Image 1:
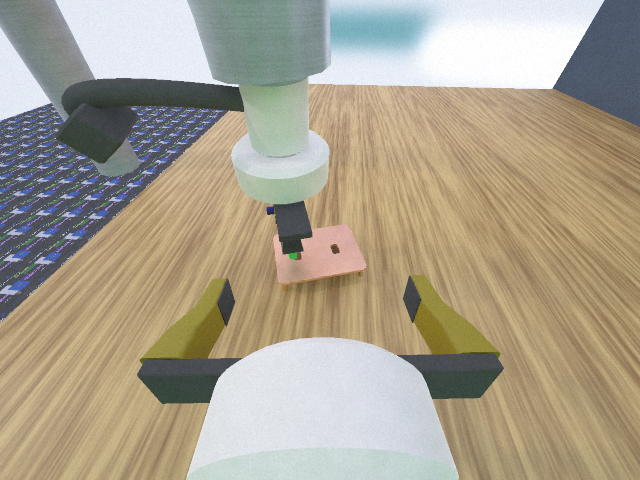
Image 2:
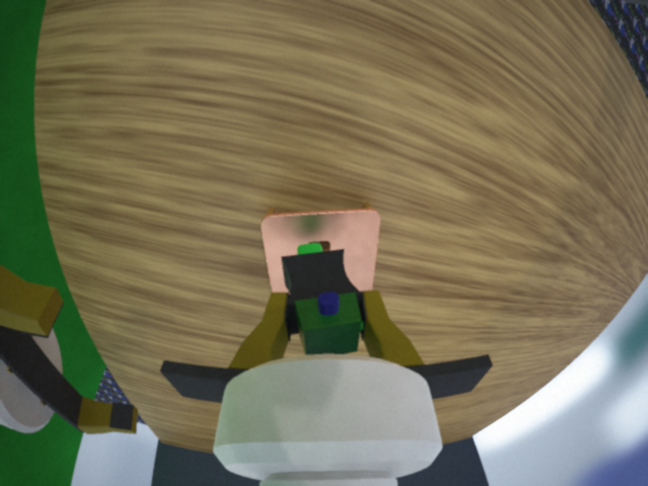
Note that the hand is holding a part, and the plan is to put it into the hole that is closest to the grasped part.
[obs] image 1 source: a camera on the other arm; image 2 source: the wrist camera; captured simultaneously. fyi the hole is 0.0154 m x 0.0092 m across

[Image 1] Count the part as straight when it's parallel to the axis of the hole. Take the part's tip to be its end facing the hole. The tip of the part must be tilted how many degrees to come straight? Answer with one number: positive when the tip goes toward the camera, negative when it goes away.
-6°
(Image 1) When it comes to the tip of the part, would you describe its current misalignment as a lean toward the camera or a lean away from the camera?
Toward
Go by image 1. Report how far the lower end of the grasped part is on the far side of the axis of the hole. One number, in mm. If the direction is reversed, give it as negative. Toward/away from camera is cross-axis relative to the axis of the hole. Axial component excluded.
-7.0
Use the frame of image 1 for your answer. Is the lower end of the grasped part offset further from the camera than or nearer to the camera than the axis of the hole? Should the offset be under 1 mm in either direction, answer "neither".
nearer
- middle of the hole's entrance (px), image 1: [297, 255]
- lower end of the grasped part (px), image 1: [292, 254]
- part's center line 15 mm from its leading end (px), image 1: [291, 244]
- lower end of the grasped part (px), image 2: [309, 249]
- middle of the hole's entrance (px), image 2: [318, 247]
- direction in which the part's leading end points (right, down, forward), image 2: [-0.18, -0.55, 0.81]
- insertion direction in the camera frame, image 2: [-0.09, -0.56, 0.82]
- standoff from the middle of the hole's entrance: 9.3 mm
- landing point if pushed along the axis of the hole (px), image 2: [308, 240]
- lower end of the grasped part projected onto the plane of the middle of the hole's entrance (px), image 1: [293, 260]
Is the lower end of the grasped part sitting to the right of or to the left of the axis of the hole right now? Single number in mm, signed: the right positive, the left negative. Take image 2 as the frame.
-6.4
